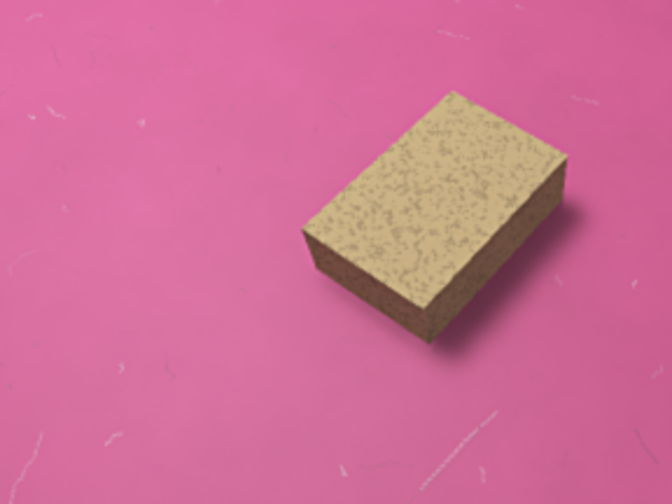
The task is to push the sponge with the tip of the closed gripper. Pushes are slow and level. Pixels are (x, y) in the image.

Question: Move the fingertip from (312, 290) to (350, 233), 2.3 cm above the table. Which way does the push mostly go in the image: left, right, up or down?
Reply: up

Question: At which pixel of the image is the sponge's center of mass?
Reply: (441, 212)

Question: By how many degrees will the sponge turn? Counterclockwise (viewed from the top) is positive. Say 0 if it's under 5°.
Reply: -8
